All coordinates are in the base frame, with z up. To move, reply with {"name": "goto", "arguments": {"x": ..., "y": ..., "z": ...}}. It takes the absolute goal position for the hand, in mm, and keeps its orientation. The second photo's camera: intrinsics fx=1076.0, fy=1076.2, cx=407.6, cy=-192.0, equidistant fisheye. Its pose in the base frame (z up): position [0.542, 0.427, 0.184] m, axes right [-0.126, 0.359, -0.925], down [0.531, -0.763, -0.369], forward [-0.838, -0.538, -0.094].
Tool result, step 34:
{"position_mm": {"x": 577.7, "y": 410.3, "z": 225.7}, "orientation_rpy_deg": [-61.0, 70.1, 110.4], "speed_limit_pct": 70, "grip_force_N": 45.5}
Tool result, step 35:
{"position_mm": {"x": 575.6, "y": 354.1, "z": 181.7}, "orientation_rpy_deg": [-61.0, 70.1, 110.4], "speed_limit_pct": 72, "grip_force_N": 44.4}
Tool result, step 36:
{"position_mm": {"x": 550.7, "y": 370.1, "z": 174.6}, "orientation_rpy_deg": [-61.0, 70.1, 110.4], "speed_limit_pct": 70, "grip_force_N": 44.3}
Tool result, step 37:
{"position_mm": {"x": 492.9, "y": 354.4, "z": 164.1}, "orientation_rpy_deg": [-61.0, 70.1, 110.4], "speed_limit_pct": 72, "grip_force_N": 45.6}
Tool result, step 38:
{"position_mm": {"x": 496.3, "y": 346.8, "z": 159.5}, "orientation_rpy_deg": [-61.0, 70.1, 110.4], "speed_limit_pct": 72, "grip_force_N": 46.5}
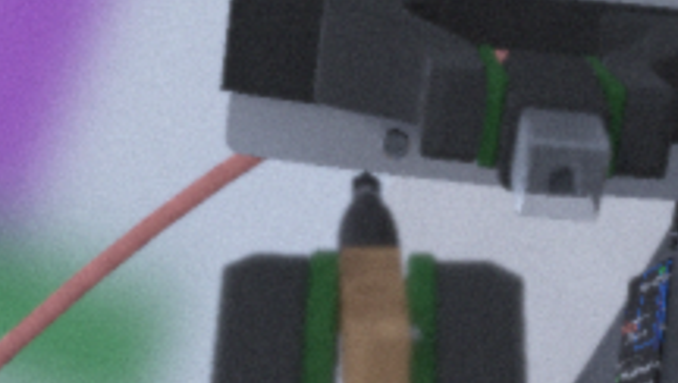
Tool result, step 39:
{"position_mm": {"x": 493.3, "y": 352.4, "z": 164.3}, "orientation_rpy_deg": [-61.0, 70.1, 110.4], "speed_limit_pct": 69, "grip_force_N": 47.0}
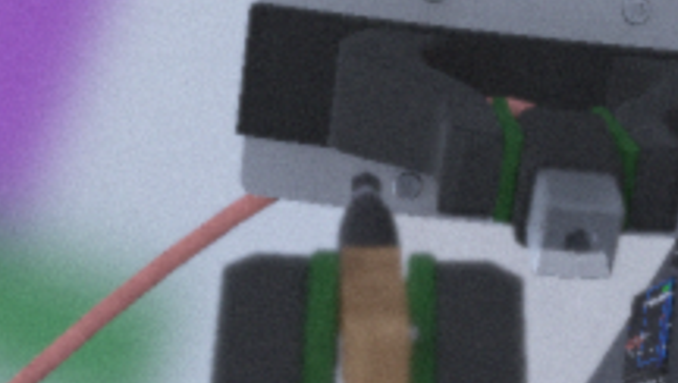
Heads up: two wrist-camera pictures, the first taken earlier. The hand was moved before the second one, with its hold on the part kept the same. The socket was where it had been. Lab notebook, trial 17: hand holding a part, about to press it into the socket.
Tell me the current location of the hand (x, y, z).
{"x": 493.3, "y": 352.4, "z": 164.3}

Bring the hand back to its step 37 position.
{"name": "goto", "arguments": {"x": 492.9, "y": 354.4, "z": 164.1}}

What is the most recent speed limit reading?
69%

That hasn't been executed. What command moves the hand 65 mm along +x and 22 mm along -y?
{"name": "goto", "arguments": {"x": 558.3, "y": 330.4, "z": 164.3}}
